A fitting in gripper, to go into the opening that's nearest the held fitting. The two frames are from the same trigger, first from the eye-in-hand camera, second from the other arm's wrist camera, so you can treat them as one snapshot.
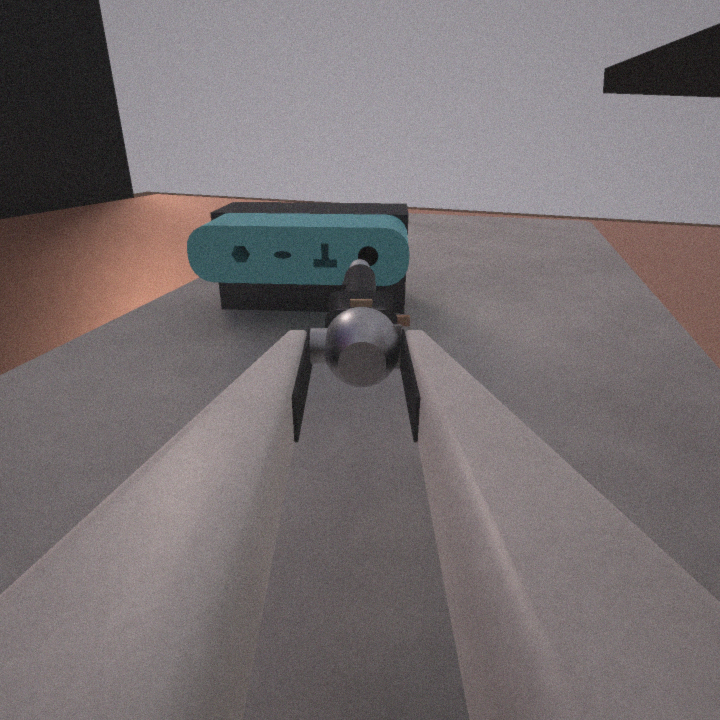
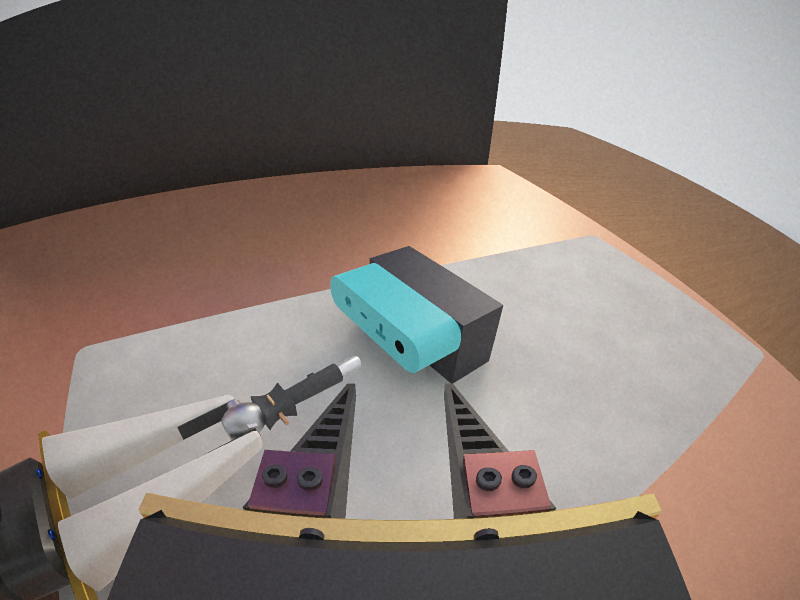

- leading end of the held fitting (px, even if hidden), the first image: (359, 268)
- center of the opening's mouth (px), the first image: (368, 256)
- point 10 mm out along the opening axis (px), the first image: (366, 262)
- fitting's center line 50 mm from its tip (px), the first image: (360, 317)
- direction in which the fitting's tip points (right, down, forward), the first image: [0.00, -0.41, 0.91]
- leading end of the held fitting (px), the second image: (357, 361)
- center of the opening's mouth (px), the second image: (399, 347)
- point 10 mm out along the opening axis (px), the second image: (385, 353)
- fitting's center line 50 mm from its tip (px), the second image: (277, 404)
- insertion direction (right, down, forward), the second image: [0.78, -0.32, 0.54]
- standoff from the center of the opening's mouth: 27.3 mm
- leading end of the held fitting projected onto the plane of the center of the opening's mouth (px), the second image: (397, 342)
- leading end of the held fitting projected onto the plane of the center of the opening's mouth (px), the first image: (363, 251)
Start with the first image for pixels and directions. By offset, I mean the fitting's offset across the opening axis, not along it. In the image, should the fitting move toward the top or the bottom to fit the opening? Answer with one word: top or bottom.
bottom
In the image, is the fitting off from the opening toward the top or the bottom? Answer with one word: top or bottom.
top
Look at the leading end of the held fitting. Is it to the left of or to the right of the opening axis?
left
